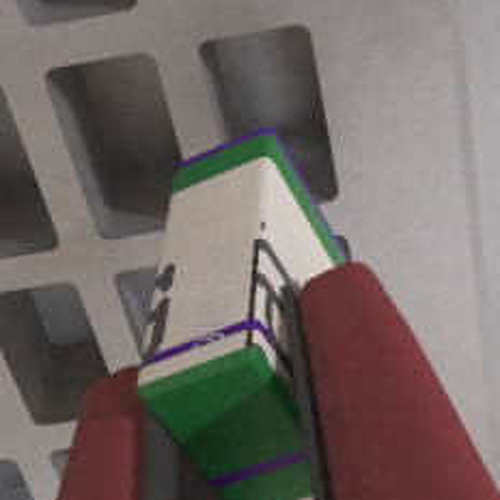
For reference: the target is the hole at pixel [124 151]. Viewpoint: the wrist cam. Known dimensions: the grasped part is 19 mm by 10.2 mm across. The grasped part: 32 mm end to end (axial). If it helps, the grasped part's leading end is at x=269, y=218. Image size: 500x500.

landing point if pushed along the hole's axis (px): x=267, y=161
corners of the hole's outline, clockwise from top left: x=40, y=70, x=152, y=50, x=201, y=224, x=100, y=242
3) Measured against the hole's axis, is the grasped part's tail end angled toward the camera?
no
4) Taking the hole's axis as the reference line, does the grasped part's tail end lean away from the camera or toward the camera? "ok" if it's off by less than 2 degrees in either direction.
away
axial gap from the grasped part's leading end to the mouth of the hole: 11.5 mm
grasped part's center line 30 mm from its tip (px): x=255, y=441
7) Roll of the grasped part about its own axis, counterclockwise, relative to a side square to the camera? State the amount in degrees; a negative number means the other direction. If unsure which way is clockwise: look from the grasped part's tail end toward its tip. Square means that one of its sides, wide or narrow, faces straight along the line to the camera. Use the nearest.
30.4
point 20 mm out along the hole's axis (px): x=106, y=257
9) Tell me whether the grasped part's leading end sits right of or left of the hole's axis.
right
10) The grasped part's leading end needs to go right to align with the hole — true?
no
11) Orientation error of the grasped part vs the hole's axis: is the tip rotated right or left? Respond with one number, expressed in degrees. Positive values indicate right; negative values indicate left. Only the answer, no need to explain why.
2.9
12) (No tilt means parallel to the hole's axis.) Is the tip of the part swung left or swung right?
It's swung right.
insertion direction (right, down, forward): [-0.07, -0.63, 0.78]
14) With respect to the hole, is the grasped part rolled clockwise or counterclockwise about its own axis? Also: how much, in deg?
counterclockwise, 16.1 degrees
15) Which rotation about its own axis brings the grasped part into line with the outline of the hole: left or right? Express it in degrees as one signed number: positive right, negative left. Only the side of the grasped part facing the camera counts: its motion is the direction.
16.1
